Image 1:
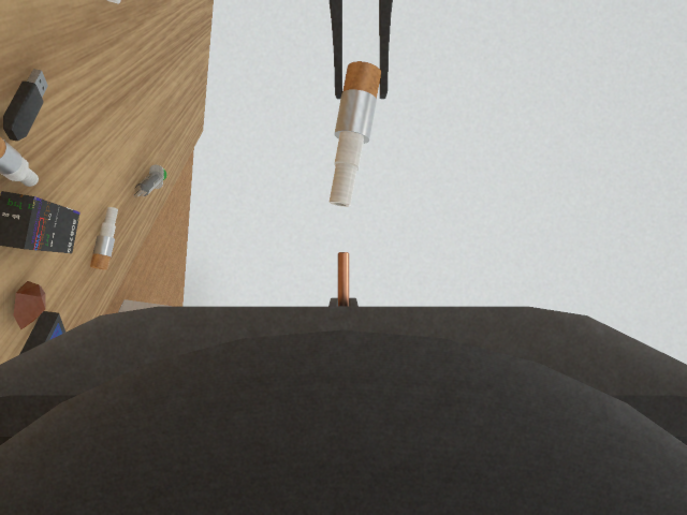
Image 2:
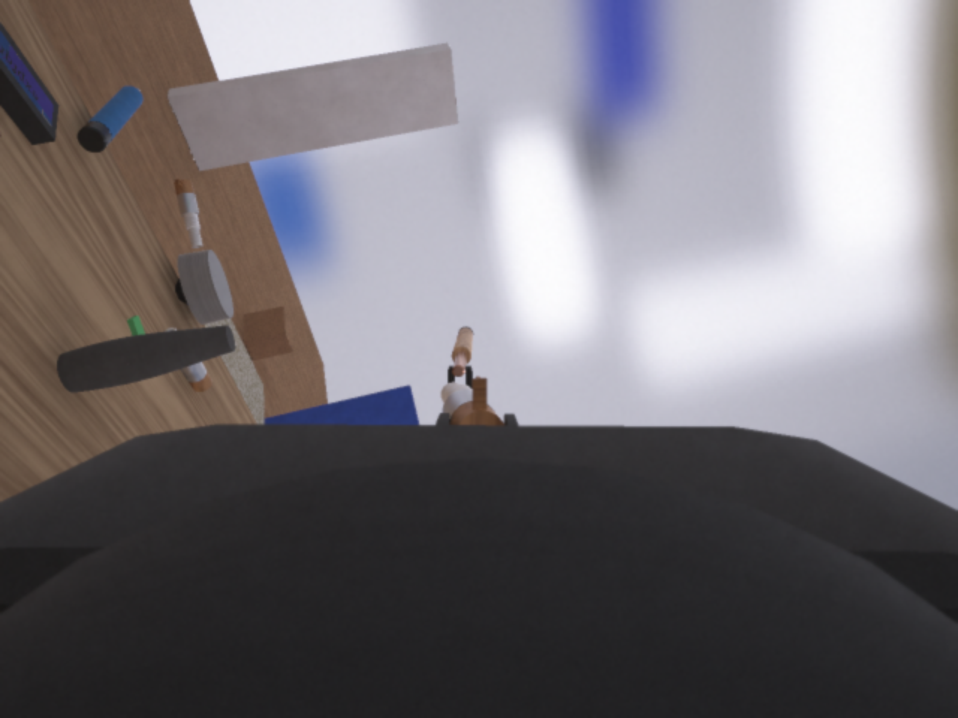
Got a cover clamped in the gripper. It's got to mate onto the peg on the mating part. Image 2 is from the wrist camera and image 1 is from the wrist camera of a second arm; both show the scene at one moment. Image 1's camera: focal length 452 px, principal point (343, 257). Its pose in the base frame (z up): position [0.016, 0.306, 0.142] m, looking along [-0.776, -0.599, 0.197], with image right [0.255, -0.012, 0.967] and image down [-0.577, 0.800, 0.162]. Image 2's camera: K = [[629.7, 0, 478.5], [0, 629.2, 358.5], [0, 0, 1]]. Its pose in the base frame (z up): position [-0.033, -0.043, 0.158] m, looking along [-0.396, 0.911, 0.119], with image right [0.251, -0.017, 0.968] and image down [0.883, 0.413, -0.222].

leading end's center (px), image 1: (339, 204)
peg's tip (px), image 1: (343, 252)
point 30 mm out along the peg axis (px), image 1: (343, 182)
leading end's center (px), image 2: (452, 394)
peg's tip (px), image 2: (458, 371)
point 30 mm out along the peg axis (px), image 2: (456, 384)
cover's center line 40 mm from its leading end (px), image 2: (470, 420)
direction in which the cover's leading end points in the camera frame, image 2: [-0.18, -0.15, 0.97]
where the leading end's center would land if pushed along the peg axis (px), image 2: (454, 384)
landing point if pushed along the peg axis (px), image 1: (339, 251)

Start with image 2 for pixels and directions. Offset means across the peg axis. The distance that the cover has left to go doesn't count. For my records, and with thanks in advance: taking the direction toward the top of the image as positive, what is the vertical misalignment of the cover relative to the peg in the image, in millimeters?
-5.5 mm

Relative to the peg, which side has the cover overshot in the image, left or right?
Left

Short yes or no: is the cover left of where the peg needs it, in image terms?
Yes

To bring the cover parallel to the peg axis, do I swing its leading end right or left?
right

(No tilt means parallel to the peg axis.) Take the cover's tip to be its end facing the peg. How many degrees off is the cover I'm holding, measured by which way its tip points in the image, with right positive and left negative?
-10.2°

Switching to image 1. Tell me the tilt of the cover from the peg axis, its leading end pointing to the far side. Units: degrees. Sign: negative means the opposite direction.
0.7
